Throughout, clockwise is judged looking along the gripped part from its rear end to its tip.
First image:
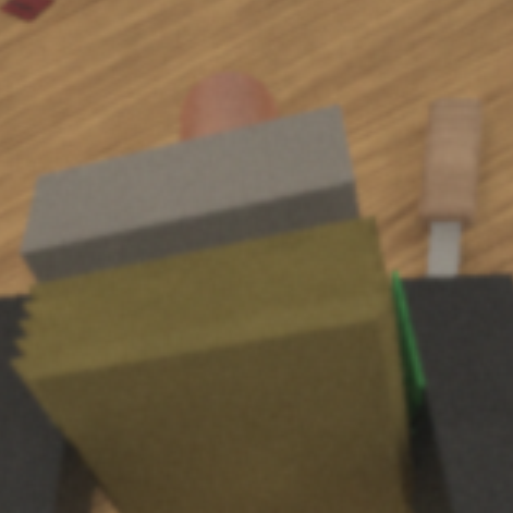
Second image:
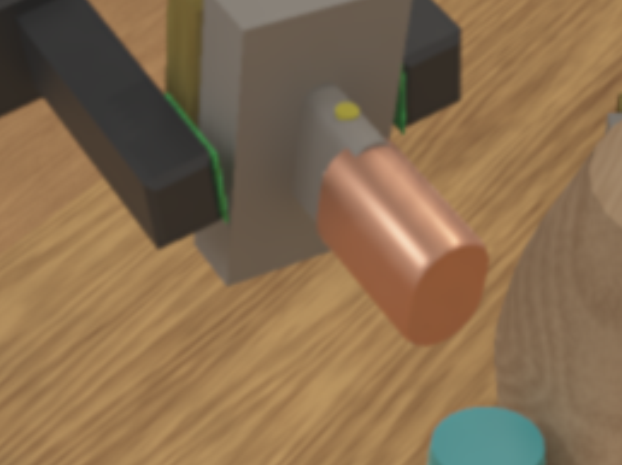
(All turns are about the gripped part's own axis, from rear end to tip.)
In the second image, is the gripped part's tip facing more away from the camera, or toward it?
Toward
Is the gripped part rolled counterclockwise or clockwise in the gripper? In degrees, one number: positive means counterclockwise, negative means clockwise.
11
